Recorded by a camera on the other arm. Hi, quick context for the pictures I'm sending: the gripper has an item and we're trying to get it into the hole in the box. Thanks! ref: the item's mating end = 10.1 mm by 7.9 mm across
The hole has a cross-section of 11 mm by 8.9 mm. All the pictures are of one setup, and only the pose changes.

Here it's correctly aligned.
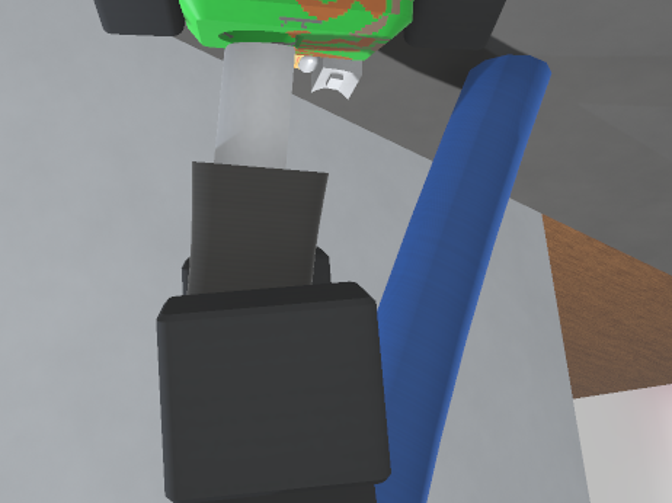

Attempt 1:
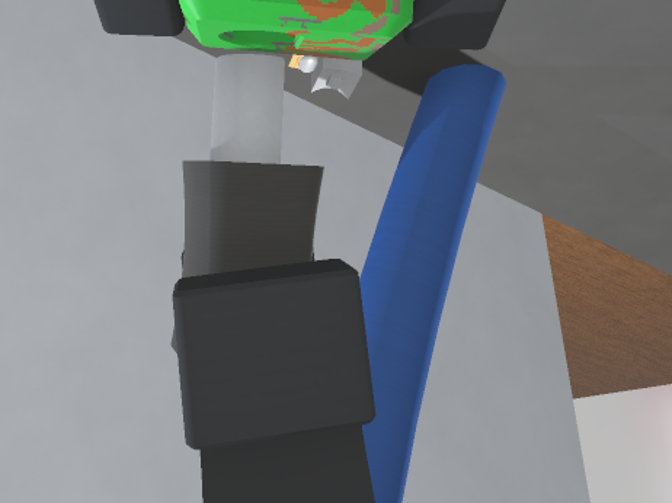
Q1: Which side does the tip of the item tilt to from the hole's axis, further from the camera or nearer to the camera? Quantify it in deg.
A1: 0°
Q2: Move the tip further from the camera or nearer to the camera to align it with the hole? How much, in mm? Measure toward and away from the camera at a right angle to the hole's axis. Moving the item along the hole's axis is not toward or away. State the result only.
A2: Nearer, 11.0 mm
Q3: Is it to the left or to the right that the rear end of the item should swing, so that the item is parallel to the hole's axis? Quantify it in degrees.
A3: Left, 2°
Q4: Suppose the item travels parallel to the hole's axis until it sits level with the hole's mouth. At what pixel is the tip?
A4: [254, 54]
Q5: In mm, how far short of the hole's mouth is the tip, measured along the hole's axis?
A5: 0.8 mm

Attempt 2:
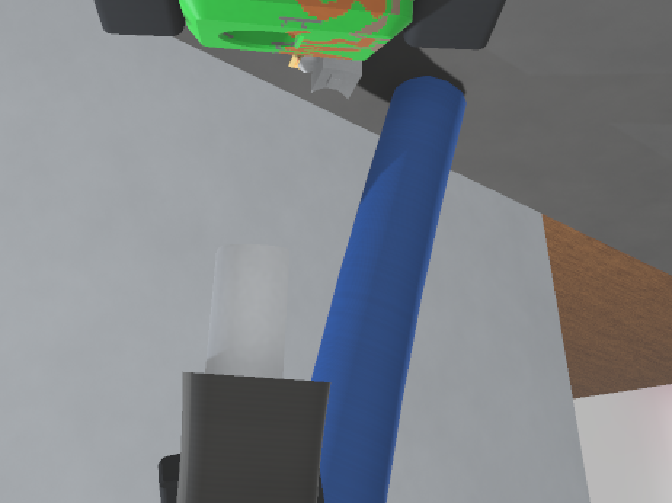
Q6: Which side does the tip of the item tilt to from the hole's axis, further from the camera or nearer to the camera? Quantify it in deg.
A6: Further, 15°
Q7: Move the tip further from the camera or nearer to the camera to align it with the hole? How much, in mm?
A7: Nearer, 3.9 mm
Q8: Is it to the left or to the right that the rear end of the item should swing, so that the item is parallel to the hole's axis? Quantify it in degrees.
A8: Left, 1°
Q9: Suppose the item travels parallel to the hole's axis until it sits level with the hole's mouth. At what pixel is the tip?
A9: [276, 47]
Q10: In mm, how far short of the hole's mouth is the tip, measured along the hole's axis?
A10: 24.4 mm

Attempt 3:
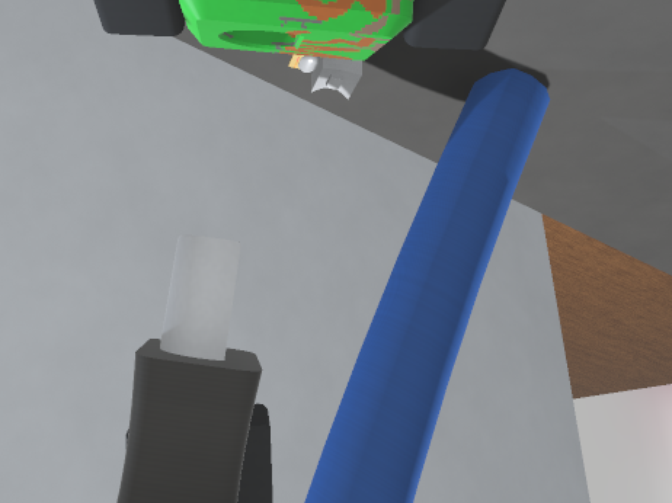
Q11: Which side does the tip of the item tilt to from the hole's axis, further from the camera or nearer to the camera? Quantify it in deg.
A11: Further, 8°
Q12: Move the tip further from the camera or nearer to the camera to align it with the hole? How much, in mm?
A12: Nearer, 10.7 mm
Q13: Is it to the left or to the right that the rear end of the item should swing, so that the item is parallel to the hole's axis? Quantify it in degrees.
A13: Right, 3°
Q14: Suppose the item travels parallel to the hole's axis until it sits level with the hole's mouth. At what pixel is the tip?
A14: [235, 52]
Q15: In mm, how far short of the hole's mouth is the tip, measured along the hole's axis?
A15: 24.2 mm

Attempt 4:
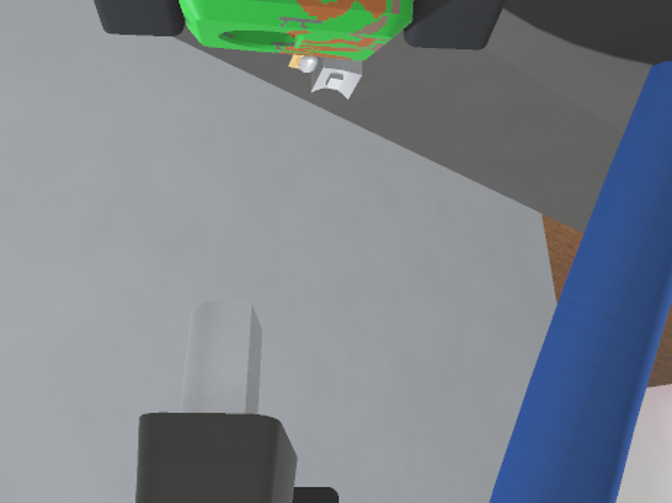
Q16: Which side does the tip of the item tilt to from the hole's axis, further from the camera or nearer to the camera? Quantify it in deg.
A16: Further, 32°
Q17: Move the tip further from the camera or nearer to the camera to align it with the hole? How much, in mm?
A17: Nearer, 6.1 mm
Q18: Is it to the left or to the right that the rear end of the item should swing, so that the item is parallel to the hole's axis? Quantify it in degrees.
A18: Left, 1°
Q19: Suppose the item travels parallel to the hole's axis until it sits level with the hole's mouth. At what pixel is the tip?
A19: [257, 48]
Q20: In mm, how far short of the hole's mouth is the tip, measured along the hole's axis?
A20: 32.2 mm

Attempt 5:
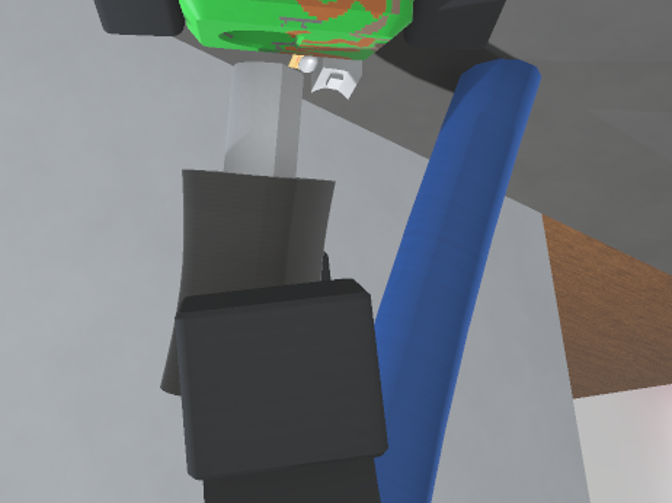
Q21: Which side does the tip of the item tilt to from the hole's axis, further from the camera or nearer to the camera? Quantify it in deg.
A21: 0°
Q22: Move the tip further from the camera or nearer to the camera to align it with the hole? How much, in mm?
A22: Nearer, 7.8 mm
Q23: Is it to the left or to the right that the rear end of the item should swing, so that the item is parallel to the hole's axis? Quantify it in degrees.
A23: 0°
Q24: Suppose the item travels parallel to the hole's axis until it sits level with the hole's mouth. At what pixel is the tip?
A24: [273, 52]
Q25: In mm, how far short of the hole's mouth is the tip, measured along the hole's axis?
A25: 2.1 mm

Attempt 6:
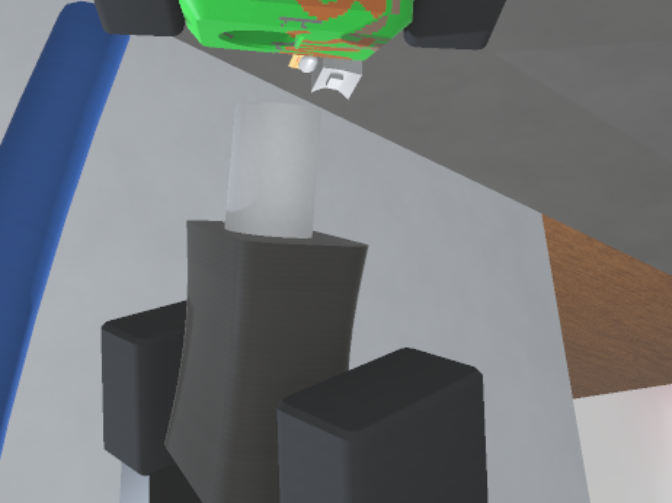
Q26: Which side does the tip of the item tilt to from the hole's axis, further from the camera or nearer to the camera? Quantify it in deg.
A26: 0°
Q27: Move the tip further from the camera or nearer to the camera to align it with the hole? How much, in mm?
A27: Further, 3.5 mm
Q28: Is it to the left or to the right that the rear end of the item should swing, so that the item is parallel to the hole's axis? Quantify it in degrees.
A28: 0°
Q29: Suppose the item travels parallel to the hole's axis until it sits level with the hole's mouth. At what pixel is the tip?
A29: [287, 36]
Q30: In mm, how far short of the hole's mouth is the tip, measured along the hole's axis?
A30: 7.9 mm

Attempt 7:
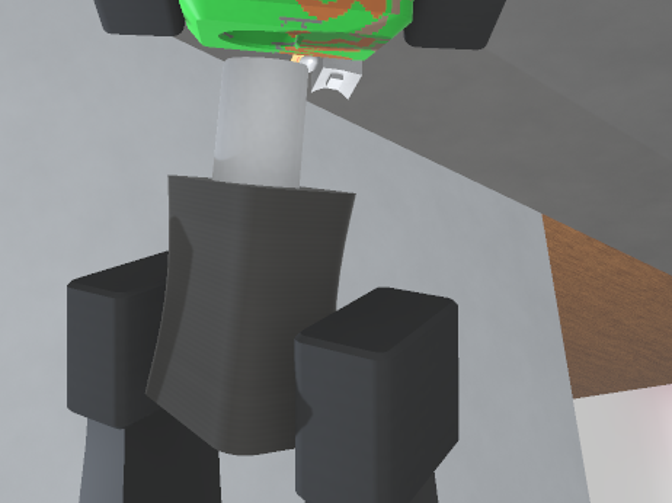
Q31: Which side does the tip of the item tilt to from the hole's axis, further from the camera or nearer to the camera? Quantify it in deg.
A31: 0°
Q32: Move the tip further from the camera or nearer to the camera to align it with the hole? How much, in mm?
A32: Further, 1.4 mm
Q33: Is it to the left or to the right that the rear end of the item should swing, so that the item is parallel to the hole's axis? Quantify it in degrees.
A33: 0°
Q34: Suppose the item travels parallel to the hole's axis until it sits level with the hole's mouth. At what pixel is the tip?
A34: [269, 38]
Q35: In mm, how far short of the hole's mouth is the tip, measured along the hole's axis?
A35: 3.0 mm
